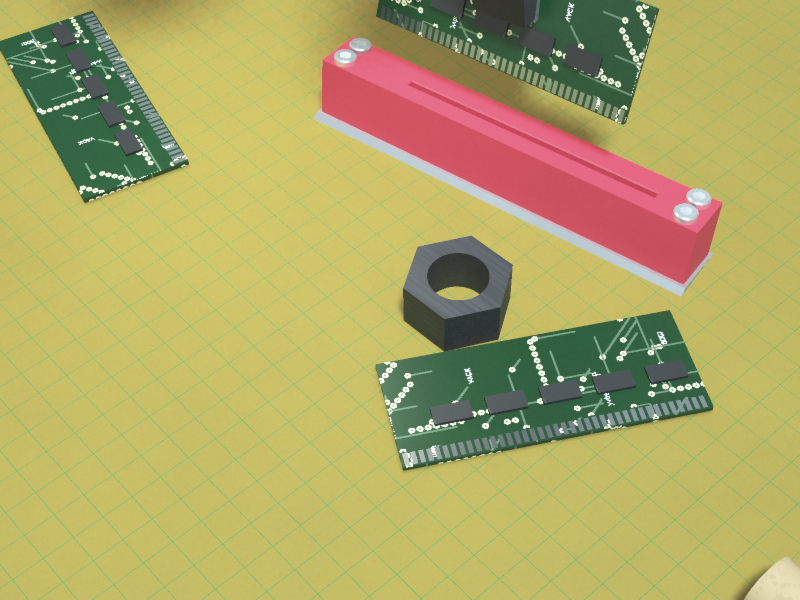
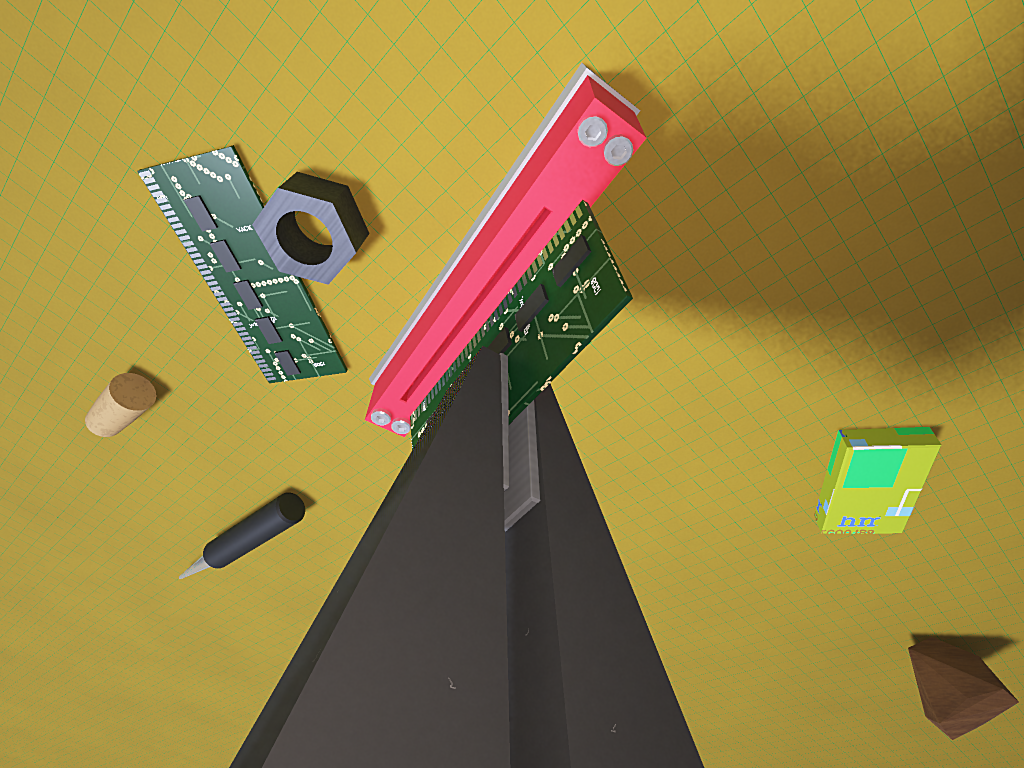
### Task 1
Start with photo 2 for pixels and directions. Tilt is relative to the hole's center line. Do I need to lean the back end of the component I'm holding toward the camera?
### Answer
Yes.
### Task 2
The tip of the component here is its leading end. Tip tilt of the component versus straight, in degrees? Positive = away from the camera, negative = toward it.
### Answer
-5°
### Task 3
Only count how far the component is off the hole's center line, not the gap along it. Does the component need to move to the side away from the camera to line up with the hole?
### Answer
Yes
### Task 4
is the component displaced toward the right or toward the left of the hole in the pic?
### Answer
toward the right
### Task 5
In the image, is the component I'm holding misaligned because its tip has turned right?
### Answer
No
